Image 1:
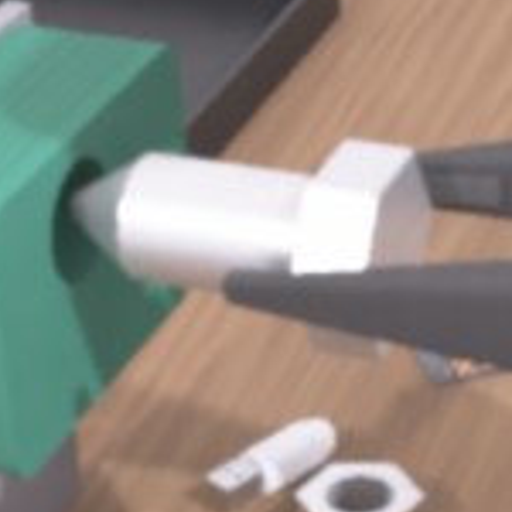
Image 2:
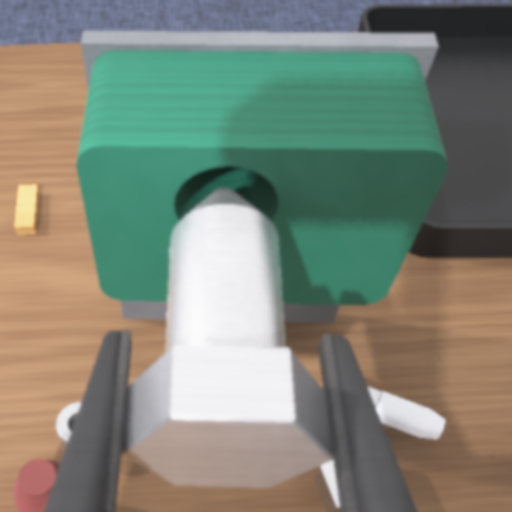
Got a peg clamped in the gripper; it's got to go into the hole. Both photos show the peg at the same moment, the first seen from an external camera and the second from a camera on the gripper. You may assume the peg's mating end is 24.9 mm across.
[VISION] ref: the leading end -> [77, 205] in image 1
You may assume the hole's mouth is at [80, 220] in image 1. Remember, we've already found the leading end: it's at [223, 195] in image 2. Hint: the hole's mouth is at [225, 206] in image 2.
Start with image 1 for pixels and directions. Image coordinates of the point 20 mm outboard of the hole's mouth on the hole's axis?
[171, 235]
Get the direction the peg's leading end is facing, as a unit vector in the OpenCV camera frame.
[-0.93, -0.19, 0.32]
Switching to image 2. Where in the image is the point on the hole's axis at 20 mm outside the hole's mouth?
[226, 269]
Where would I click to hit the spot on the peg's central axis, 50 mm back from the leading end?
[225, 375]
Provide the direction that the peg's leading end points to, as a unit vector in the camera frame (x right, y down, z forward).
[0.03, -0.86, 0.51]
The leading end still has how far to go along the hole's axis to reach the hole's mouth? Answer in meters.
0.000 m
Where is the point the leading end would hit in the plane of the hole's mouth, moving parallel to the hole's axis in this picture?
[223, 195]
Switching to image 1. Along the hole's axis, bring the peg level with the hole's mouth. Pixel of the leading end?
[77, 205]
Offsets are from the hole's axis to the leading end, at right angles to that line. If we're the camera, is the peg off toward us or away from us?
toward us
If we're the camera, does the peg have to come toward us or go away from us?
away from us
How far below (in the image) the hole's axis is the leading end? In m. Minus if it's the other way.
-0.003
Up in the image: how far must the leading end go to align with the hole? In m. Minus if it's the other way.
-0.003
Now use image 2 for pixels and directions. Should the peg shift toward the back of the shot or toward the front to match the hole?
Toward the back
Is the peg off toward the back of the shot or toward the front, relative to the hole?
Toward the front
